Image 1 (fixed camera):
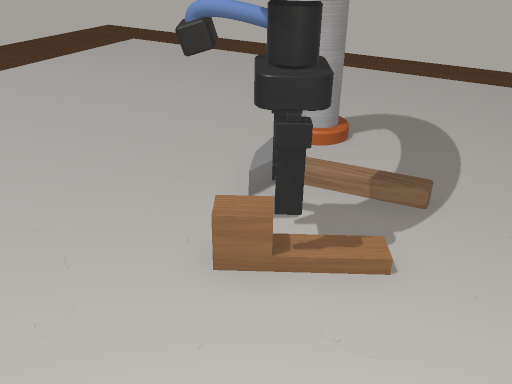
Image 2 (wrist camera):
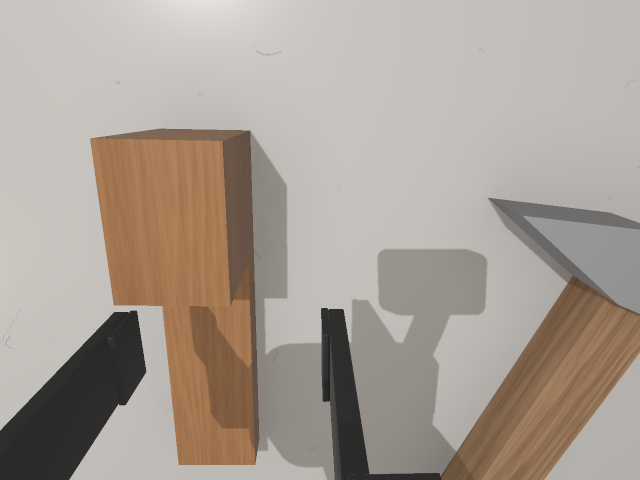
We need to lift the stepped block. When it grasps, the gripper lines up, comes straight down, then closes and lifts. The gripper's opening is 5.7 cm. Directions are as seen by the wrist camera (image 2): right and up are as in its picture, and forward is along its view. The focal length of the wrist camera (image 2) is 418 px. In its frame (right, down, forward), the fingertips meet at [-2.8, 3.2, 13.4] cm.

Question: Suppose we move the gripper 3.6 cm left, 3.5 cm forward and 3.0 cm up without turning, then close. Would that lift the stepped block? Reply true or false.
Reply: false

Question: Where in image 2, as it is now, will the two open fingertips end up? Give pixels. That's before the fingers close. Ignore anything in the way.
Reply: [89, 246] and [231, 244]
